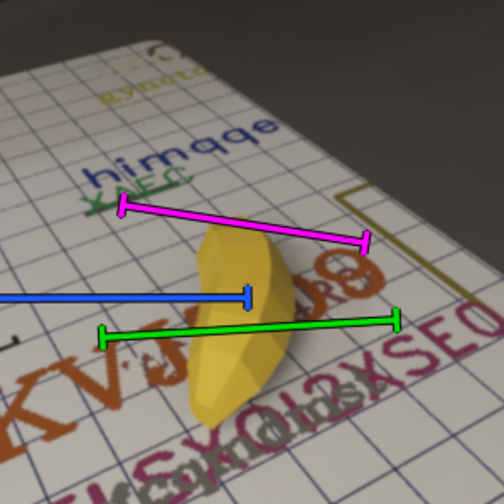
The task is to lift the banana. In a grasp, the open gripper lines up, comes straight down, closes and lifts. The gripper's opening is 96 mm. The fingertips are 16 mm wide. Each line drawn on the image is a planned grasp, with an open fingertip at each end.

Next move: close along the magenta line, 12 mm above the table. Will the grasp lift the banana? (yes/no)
no
